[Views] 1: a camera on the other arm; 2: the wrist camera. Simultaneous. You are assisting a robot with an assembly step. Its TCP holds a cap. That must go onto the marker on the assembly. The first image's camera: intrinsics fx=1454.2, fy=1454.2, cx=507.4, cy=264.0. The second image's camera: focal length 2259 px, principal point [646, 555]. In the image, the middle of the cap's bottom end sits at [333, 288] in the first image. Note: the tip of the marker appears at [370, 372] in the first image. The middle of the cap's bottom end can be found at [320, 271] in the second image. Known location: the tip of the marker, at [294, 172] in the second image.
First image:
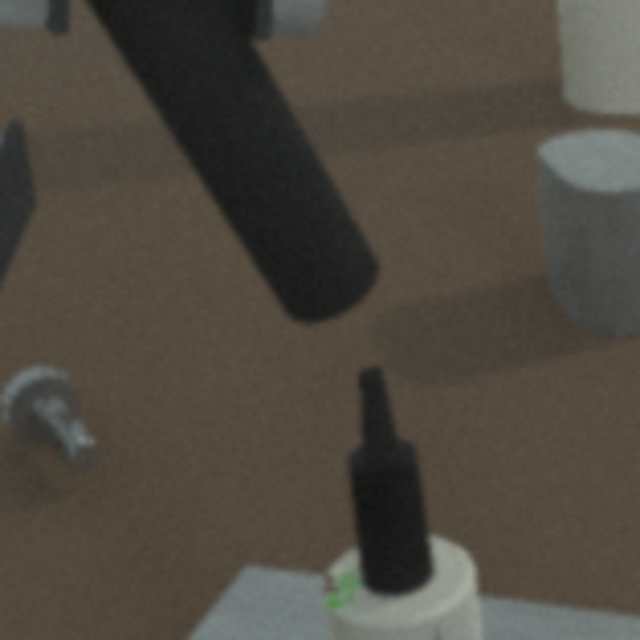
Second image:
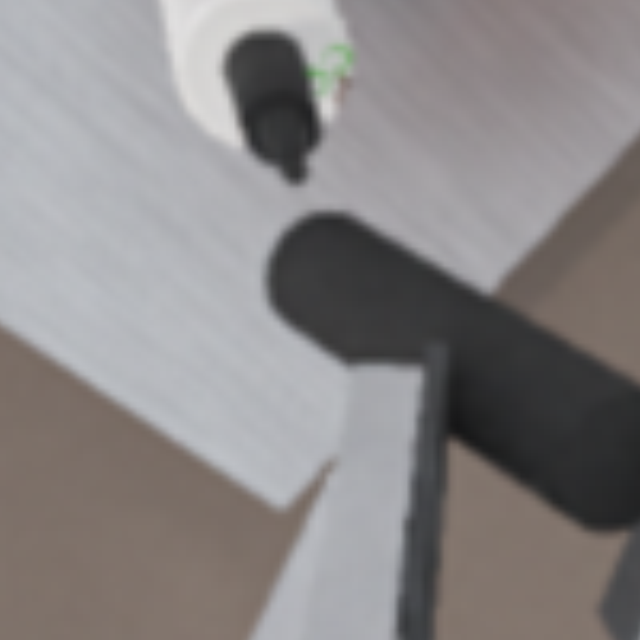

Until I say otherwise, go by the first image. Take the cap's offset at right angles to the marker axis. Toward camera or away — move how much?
4.8 mm toward the camera.

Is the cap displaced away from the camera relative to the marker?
Yes

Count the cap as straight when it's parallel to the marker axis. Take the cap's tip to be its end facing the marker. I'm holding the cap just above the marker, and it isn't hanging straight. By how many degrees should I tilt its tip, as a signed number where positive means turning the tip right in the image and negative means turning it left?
-19.0°

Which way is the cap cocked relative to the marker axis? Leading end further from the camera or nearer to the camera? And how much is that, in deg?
10.9° further

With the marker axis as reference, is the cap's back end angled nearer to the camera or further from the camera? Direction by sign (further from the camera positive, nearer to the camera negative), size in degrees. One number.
-10.9
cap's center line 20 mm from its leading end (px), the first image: [231, 121]
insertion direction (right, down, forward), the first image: [0.08, 0.91, 0.40]
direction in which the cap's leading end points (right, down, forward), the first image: [0.37, 0.73, 0.57]
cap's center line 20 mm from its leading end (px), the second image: [453, 355]
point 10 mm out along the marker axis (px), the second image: [309, 225]
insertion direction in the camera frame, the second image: [-0.24, -0.53, 0.81]
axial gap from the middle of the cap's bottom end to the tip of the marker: 6.9 mm
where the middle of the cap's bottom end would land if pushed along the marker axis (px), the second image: [310, 234]
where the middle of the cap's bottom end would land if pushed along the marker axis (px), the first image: [342, 353]

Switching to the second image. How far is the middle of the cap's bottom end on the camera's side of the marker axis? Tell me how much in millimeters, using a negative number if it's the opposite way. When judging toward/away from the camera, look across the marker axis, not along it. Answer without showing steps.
-5.4

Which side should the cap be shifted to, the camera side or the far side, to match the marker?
The camera side, 5.4 mm.
